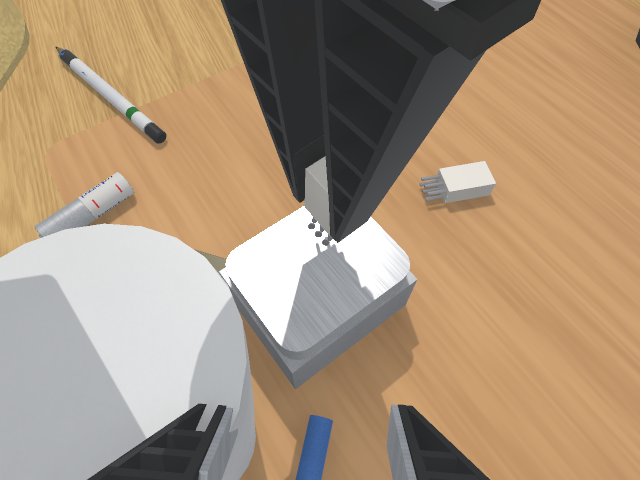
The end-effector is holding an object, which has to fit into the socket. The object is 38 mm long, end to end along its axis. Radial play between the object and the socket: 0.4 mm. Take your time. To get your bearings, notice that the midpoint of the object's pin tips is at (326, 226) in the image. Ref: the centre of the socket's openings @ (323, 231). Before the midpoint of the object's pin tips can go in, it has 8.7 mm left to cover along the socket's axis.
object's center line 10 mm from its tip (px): (328, 215)
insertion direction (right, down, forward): [-0.01, 0.50, 0.87]
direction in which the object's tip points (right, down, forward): [-0.04, 0.42, 0.91]
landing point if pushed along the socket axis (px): (326, 237)

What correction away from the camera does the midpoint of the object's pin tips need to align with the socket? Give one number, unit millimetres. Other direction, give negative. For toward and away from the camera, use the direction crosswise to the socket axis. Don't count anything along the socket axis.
3.0

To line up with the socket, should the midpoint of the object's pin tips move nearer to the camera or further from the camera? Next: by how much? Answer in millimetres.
3.0 mm further

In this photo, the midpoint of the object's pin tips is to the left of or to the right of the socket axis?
right

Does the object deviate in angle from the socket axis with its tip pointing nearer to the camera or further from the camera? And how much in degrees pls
5 degrees further

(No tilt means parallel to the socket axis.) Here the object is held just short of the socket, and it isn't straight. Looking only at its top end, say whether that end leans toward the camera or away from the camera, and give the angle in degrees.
Toward the camera, 5°
